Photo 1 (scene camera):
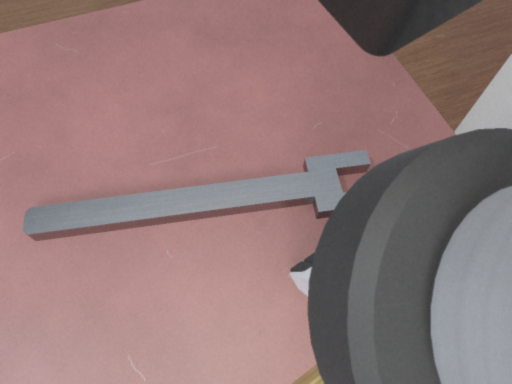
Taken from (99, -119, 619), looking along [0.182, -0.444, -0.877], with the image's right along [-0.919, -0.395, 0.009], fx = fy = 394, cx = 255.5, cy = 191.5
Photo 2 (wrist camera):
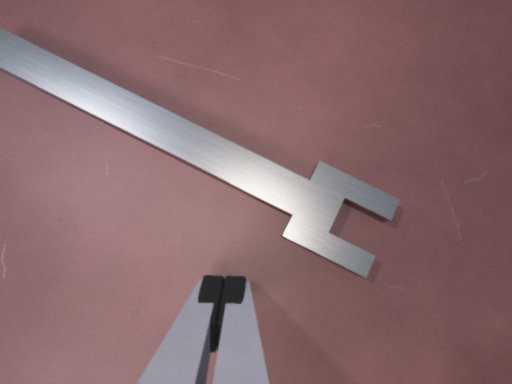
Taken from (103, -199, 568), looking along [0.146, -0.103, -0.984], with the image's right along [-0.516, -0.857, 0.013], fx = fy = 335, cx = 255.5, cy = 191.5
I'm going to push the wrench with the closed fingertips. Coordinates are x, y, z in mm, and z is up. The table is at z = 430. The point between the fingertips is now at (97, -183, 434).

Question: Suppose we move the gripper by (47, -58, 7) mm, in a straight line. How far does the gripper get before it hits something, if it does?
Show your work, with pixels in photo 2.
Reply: Path of the gripper's tip: (224, 288) to (290, 110)
Height above the table: 4 mm to 11 mm
After 31 mm, a finger hits the wrench at (272, 203).
Answer: About 31 mm
